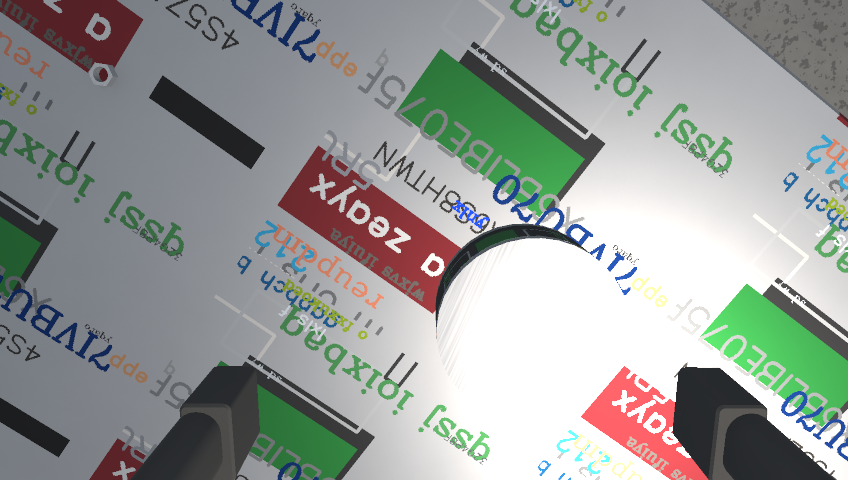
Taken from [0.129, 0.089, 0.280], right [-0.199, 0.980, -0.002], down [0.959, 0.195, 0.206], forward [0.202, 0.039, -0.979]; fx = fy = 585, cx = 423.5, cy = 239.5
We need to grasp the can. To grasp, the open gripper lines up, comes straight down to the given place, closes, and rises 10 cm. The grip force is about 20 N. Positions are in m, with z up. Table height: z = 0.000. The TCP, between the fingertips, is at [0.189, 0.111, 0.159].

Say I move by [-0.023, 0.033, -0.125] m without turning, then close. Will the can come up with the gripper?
No
